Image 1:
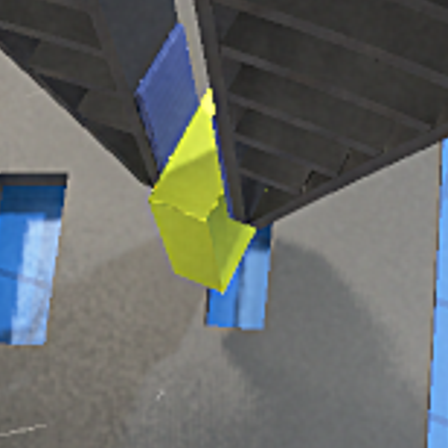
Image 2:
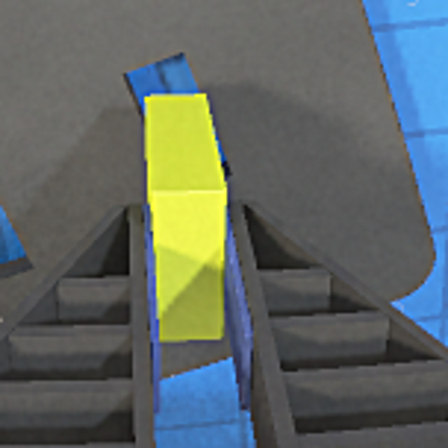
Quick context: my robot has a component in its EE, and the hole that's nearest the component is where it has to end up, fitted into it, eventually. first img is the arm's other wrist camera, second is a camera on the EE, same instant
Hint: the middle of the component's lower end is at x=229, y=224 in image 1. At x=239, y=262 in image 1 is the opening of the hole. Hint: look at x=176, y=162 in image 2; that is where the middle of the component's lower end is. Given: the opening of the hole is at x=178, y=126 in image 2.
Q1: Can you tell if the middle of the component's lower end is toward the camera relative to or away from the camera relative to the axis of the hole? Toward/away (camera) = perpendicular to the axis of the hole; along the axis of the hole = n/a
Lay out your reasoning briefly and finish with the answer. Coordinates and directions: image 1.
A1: Image 1: leading end at x=229, y=224, hole at x=239, y=262
Image 2: leading end at x=176, y=162, hole at x=178, y=126
Let g be the gap along the axis, d the offset away from image 1's camera, and s the offset to the right in image 1
s ≈ -0.5 mm
In image 1 it looks 5.4 mm out along the axis: 0.36 g + 0.93 d = 5.4
In image 2 it looks 4.5 mm out along the axis: 0.43 g - 0.8 d - 0.42 s = 4.5
Solving: g = 12.1 mm, d = 1.1 mm
Final answer: away

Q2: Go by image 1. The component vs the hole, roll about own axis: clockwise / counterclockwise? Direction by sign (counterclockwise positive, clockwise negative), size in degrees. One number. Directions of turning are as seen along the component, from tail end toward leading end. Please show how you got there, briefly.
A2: Across its leading end, its midline runs from x=204, y=215 to x=253, y=234
Matched to the hole, that would run from x=202, y=223 to x=256, y=226
So it's rolled about 20° clockwise
Final answer: -20
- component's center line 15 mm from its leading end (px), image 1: x=220, y=177
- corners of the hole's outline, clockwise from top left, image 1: x=217, y=199, x=274, y=203, x=263, y=329, x=203, y=325
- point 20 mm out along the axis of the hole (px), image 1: x=230, y=208
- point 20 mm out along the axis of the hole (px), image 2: x=188, y=197
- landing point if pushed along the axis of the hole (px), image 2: x=170, y=122
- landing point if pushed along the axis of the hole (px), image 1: x=234, y=256
